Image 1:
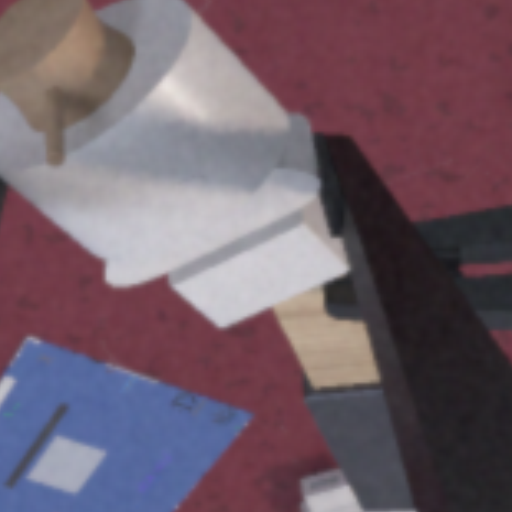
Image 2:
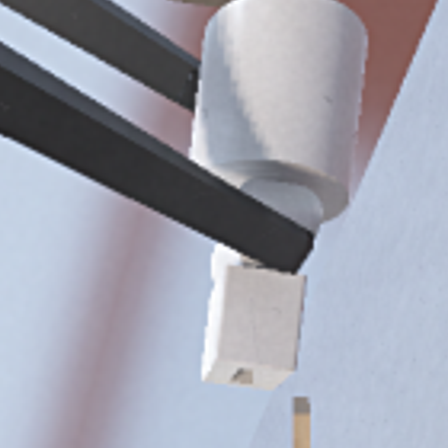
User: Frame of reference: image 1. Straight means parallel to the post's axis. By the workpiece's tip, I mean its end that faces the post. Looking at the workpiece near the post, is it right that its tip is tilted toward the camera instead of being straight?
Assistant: Yes

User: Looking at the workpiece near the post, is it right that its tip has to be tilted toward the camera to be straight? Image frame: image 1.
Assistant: No

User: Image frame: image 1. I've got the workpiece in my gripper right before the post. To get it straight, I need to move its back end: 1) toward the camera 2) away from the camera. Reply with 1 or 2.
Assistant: 1

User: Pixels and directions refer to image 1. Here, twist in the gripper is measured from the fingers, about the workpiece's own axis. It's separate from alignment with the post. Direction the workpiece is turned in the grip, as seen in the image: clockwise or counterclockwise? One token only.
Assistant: counterclockwise

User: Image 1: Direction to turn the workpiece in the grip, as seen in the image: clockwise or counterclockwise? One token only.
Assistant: clockwise

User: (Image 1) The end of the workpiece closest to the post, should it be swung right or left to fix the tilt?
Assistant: It should be swung left.

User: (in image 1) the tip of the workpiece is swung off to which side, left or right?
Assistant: right

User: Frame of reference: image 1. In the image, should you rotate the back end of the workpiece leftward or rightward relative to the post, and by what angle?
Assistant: Rightward, 15°

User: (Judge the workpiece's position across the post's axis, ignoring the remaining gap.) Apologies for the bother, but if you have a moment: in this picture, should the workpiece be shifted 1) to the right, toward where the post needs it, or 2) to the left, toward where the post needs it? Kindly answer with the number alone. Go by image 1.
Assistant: 1

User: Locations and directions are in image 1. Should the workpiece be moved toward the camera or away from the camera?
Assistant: away from the camera

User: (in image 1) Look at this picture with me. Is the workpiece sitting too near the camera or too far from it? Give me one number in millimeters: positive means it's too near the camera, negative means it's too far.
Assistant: +6.9 mm

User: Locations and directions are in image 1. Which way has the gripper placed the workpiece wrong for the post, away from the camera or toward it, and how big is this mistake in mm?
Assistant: Toward the camera, 6.9 mm.

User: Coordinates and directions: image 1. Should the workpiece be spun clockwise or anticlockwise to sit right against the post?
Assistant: clockwise

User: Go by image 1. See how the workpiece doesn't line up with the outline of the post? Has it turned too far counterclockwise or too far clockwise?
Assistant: counterclockwise
